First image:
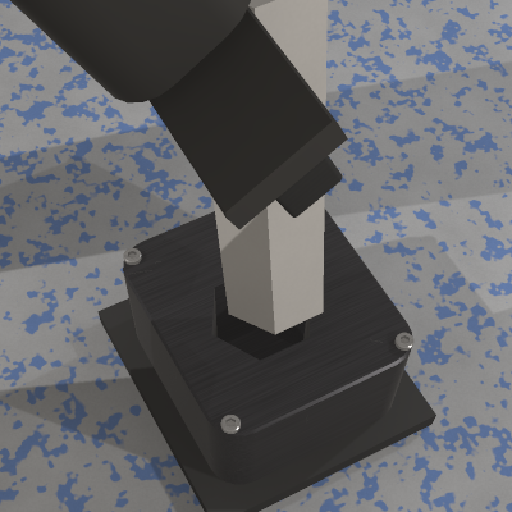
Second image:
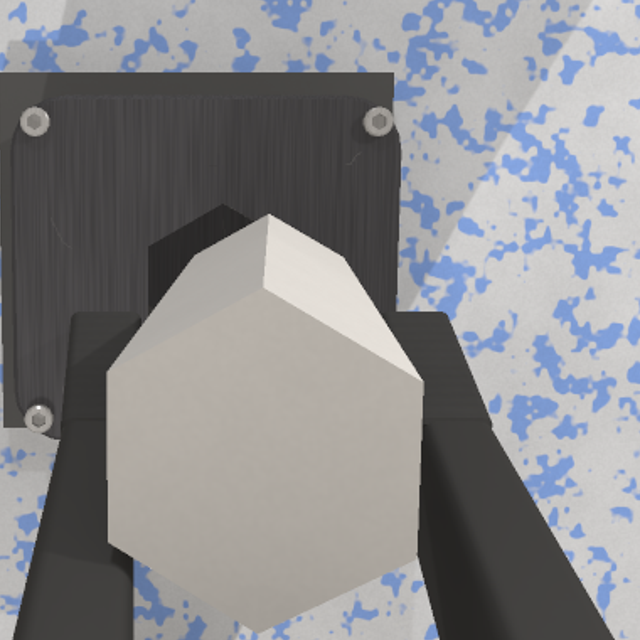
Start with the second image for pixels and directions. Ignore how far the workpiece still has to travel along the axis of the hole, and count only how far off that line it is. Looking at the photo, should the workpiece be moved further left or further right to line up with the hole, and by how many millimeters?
Further left, 7.1 mm

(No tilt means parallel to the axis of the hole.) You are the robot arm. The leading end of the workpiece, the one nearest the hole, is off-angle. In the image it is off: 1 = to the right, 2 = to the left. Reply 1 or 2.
1

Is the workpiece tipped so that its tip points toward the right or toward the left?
Its tip points toward the right.

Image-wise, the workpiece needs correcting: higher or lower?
Lower

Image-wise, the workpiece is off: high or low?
High
